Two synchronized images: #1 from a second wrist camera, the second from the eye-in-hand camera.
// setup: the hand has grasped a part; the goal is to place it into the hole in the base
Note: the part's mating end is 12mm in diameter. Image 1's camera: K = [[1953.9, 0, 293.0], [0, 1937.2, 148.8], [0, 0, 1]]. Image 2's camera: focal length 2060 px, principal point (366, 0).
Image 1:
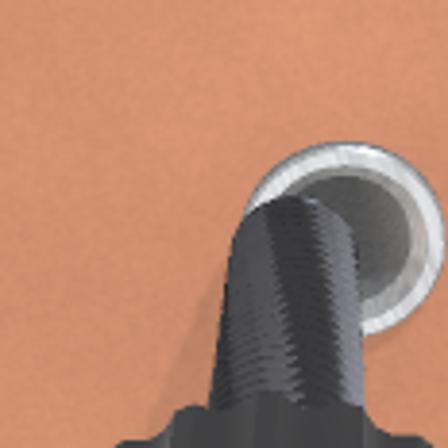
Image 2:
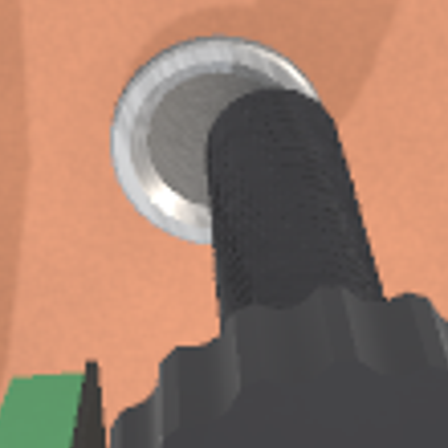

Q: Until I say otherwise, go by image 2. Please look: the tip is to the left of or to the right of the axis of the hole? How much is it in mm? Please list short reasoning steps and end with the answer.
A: Tip at (272, 149), hole at (219, 146)
Gap along the axis ≈ 1.4 mm
Pushed straight in, it lands at (272, 144)
Its miss has a component of 53.1 px to the right
Scale that way ≈ 11.54 px/mm
Offset = 53.1 / 11.54 = 4.6 mm
=> 4.6 mm right
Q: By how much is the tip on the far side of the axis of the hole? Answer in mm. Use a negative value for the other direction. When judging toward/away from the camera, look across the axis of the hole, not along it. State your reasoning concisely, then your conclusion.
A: Image 2: tip at (272, 149), hole at (219, 146)
Image 1: tip at (294, 253), hole at (343, 245)
Let g be the gap along the axis, d the offset away from image 2's camera, and s the offset to the right in image 2
s ≈ 4.6 mm
In image 2 it looks 0.0 mm out along the axis: 0.36 g + 0.93 d - 0.03 s = 0.0
In image 1 it looks -0.2 mm out along the axis: 0.35 g - 0.91 d - 0.22 s = -0.2
Solving: g = 1.3 mm, d = -0.4 mm
=> -0.4
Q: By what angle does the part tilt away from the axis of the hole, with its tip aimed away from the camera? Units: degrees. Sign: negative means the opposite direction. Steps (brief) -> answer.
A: Tip at (272, 149)
50 mm back along its center line: (323, 426)
If it were straight, that would be at (273, 435)
The difference has a component of 9.3 px nearer to the camera
At about 14.24 px/mm, that's 9.3 / 14.24 = 0.7 mm
Its back end leans asin(0.7 / 50) = 1° that way, so its tip points further from the camera
=> 1
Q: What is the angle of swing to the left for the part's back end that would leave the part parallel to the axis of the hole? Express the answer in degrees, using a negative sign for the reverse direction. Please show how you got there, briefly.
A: Tip at (272, 149)
50 mm back along its center line: (323, 426)
If it were straight, that would be at (273, 435)
The difference has a component of 49.4 px to the right
At about 15.88 px/mm, that's 49.4 / 15.88 = 3.1 mm
Its back end leans asin(3.1 / 50) = 4° that way, so its tip points to the left
=> 4
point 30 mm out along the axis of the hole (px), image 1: (371, 379)
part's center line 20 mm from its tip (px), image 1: (289, 341)
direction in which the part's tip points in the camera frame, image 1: [0.02, -0.31, 0.95]
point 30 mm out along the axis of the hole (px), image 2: (209, 294)
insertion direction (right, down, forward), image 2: [-0.04, -0.29, 0.96]
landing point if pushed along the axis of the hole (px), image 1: (293, 248)
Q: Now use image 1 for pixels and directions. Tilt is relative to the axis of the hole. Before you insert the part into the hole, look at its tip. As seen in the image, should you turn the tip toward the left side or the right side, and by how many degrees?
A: The left side, 4 degrees
